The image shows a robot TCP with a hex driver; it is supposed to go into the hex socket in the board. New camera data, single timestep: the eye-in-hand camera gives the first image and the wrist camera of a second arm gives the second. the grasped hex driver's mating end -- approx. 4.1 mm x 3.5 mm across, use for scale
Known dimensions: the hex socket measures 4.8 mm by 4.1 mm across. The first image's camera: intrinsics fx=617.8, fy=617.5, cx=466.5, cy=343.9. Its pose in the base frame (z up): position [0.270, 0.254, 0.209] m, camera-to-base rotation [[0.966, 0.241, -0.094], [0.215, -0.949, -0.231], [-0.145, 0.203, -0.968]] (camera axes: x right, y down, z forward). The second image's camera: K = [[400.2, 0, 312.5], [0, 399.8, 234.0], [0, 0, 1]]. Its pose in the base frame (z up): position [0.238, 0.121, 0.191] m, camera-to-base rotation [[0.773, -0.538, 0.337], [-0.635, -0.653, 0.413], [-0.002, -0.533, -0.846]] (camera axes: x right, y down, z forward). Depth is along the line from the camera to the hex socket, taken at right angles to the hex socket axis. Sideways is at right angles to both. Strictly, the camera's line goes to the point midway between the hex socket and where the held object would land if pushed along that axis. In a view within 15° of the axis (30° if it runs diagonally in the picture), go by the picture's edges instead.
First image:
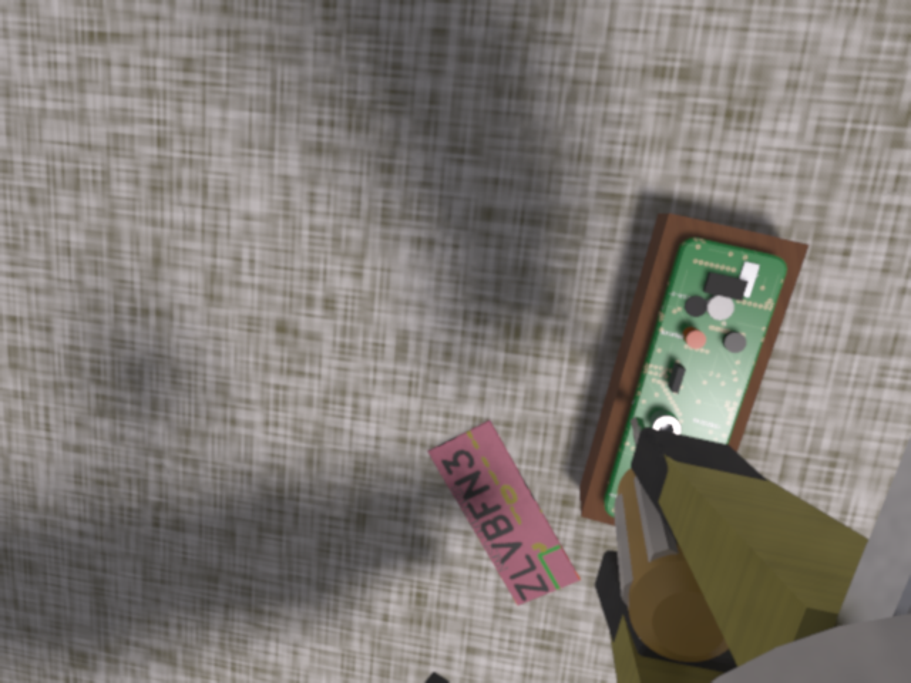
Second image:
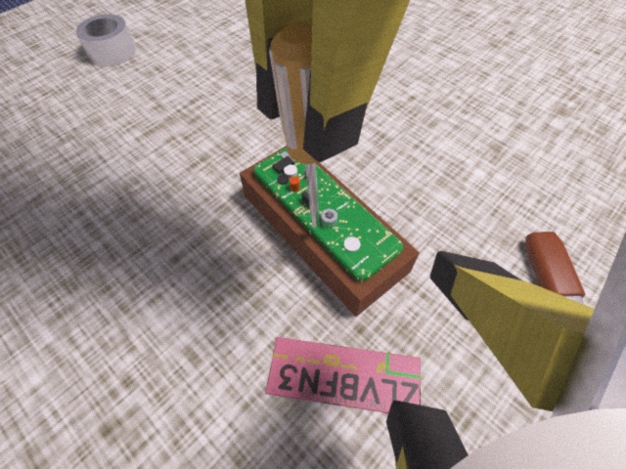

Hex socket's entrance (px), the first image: [666, 429]
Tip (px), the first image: [637, 422]
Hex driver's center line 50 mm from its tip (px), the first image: [655, 491]
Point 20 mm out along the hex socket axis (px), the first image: [679, 455]
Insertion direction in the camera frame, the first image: [0.15, -0.20, 0.97]
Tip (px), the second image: [315, 224]
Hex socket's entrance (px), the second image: [329, 215]
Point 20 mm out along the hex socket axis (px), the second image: [330, 189]
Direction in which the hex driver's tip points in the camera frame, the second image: [0.05, 0.52, 0.85]
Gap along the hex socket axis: 0.2 mm
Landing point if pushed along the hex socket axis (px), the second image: [315, 224]
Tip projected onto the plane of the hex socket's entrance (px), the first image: [637, 422]

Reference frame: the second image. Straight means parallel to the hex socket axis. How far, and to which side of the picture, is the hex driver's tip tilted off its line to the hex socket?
3° to the right

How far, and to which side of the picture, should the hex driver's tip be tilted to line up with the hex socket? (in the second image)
3° to the left

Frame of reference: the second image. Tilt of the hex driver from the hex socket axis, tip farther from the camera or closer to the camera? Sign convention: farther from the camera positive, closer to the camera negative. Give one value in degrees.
1

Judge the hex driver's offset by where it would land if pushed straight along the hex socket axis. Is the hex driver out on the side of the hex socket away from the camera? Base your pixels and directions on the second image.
No

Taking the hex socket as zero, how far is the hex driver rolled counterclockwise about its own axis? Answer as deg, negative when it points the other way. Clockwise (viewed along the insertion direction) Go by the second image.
0

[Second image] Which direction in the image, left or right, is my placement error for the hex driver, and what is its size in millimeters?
Left, 6.3 mm

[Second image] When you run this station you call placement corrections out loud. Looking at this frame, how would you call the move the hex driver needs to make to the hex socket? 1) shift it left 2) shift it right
2

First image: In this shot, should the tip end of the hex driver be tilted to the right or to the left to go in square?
It should be tilted to the left.

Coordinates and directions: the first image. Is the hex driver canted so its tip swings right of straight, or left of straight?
Right
